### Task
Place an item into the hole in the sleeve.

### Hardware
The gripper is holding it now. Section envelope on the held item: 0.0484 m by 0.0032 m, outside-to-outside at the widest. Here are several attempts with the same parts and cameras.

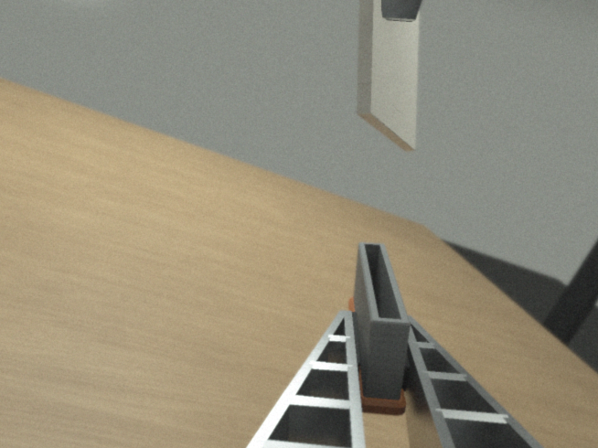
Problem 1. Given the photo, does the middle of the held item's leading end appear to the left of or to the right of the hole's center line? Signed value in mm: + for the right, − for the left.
-0.9

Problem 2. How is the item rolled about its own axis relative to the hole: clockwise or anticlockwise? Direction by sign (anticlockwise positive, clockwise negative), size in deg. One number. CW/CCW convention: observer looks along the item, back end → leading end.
-22

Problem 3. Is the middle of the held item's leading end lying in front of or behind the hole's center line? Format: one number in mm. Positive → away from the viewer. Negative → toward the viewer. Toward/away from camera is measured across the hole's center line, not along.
8.7

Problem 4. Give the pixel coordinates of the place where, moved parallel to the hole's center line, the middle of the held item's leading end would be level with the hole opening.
(377, 262)

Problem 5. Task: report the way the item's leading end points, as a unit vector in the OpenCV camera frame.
[-0.02, 1.00, 0.03]

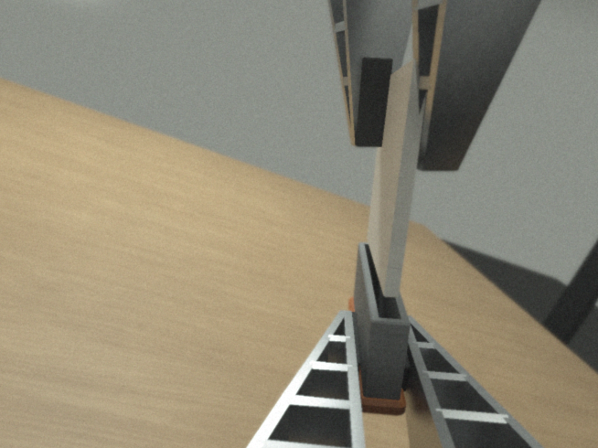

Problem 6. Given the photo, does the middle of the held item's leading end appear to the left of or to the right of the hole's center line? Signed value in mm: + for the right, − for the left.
-0.3

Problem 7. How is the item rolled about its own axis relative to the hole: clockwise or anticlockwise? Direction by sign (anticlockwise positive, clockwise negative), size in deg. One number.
0

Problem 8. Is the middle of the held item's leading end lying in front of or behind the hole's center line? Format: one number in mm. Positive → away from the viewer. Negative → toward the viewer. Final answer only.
-2.9

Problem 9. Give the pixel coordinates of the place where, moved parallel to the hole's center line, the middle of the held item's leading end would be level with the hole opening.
(378, 278)

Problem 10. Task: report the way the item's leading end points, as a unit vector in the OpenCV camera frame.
[-0.06, 0.96, 0.28]

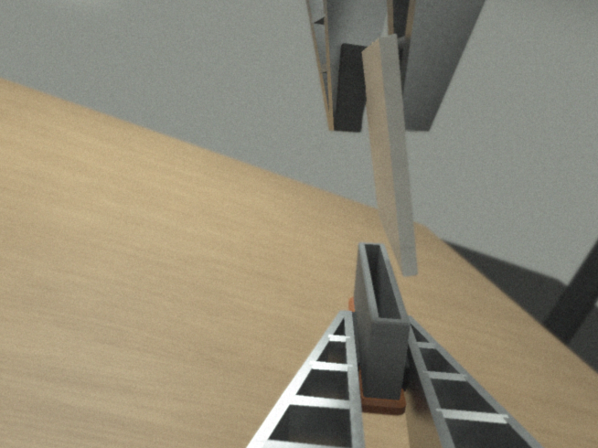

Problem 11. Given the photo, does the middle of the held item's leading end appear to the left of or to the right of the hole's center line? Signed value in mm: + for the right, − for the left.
2.9

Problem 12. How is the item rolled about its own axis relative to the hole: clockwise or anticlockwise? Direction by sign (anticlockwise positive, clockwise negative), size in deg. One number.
1

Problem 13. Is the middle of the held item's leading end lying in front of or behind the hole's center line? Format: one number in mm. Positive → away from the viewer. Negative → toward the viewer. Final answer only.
-0.8

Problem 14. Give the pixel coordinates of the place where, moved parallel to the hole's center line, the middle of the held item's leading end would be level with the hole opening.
(390, 276)

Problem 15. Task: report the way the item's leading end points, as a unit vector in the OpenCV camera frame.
[0.18, 0.93, 0.32]
